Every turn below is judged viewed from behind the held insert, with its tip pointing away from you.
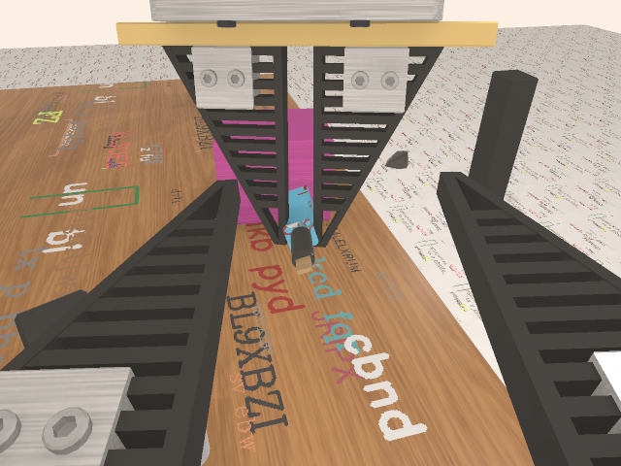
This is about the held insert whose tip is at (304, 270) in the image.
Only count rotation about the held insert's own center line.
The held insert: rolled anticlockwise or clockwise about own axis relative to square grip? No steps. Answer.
Clockwise
